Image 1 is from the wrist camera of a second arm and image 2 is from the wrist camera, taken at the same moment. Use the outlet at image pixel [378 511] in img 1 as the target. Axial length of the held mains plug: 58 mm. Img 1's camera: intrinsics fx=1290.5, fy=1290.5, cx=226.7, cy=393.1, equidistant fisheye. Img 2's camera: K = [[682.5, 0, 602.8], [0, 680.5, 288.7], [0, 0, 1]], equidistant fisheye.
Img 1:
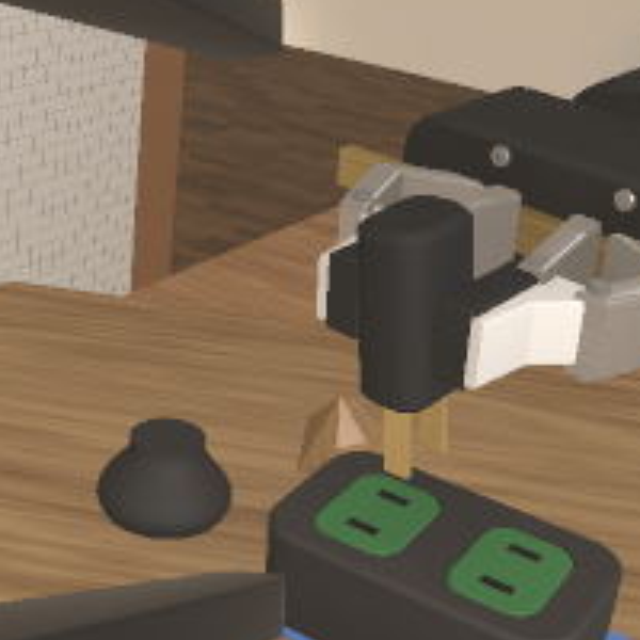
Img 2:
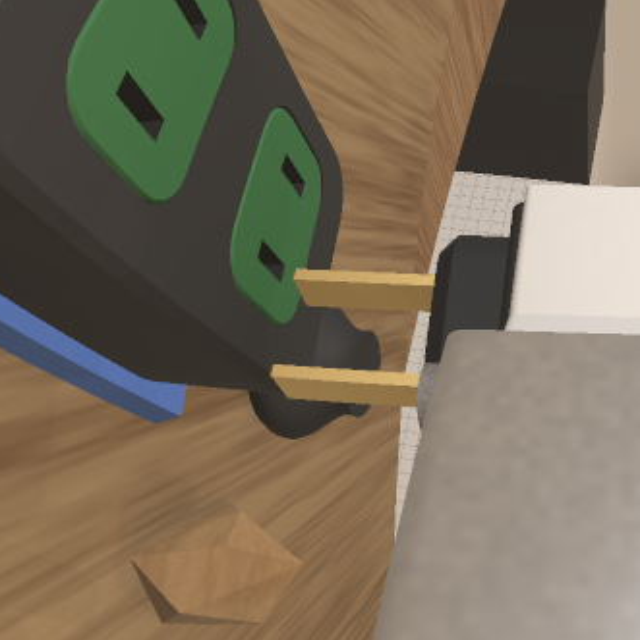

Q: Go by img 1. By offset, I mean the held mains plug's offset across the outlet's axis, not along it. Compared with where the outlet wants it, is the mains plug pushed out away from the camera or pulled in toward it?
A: Pushed out
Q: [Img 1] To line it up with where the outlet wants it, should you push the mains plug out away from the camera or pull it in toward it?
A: Pull in
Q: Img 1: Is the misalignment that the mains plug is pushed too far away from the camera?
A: Yes
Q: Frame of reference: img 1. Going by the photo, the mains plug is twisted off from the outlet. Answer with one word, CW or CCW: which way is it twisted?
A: CW
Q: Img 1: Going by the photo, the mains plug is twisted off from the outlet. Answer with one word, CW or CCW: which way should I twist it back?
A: CCW
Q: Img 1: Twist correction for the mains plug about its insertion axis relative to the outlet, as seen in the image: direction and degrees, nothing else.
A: counterclockwise 8°
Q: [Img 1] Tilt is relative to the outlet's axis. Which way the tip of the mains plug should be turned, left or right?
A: It should be turned to the left.
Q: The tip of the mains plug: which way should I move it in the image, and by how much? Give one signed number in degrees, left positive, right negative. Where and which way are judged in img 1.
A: 5°
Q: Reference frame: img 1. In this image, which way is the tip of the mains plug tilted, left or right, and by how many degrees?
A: Right, 5 degrees
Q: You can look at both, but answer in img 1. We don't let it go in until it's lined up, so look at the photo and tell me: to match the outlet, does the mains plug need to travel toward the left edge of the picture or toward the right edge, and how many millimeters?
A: Toward the left edge, 6.7 mm
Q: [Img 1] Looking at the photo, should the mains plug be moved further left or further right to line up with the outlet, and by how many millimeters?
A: Further left, 6.7 mm
